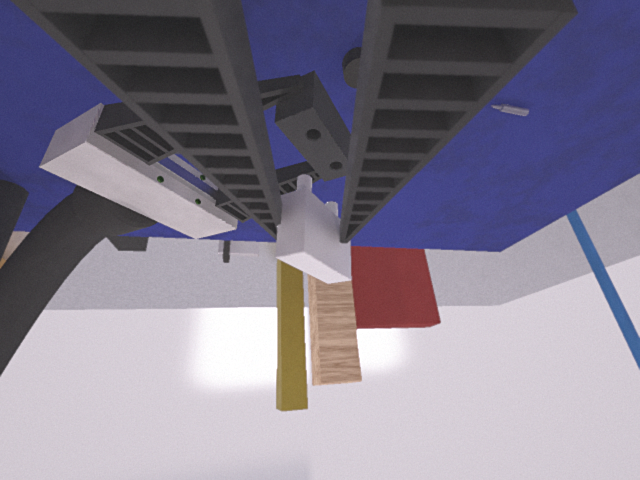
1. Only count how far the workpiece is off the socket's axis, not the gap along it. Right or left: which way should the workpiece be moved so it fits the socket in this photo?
right
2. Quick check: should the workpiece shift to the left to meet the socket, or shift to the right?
It should shift to the right.
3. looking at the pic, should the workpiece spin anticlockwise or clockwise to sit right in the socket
clockwise
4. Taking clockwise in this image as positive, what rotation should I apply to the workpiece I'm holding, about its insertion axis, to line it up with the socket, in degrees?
+2°
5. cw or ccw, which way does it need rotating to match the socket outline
cw
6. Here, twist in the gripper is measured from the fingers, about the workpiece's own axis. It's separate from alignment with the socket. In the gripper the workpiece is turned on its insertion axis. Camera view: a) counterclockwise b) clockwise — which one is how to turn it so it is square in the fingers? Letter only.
b
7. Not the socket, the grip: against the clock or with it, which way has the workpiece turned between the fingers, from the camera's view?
against
